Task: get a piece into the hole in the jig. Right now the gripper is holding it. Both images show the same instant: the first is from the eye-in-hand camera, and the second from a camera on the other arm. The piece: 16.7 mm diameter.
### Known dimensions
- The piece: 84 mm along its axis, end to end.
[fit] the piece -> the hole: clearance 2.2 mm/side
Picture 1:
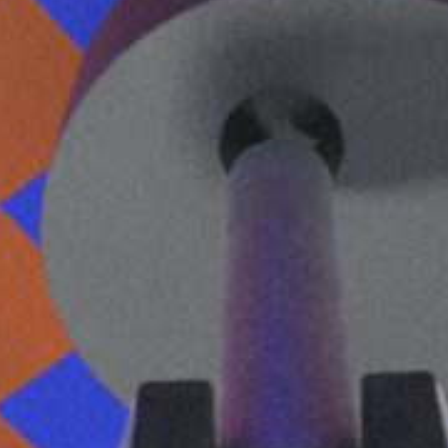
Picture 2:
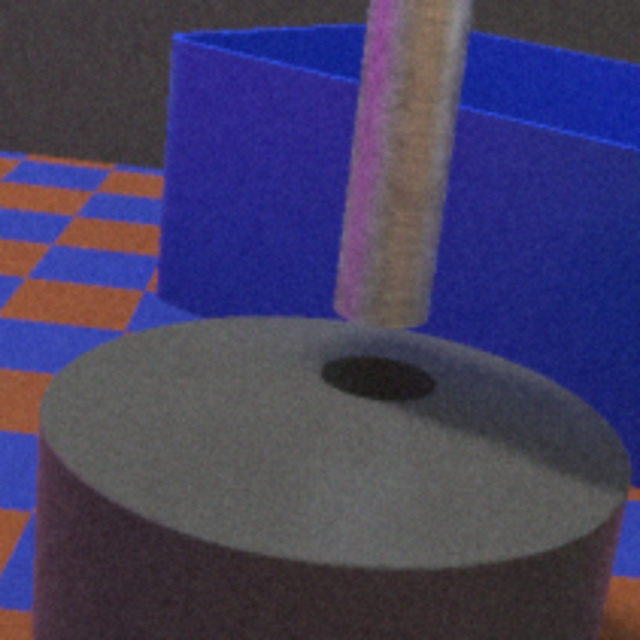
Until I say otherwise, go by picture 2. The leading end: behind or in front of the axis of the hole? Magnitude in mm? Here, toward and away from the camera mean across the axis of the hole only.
In front, 1 mm
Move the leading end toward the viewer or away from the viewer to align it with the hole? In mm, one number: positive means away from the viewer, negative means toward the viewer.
+1
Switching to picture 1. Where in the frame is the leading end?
(279, 186)
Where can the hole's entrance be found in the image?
(281, 146)
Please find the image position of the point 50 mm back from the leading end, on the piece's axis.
(285, 352)
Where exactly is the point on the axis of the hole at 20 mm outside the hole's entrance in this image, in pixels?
(283, 199)
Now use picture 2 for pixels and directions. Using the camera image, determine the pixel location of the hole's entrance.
(378, 378)
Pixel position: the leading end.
(381, 311)
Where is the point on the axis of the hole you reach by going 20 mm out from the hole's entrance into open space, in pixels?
(392, 272)
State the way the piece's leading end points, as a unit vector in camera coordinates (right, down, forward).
[-0.11, 0.93, 0.35]
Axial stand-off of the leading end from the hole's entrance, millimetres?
13 mm
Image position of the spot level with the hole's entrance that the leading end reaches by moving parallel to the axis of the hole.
(372, 378)
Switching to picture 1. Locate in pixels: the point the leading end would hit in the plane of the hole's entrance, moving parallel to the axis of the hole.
(278, 153)
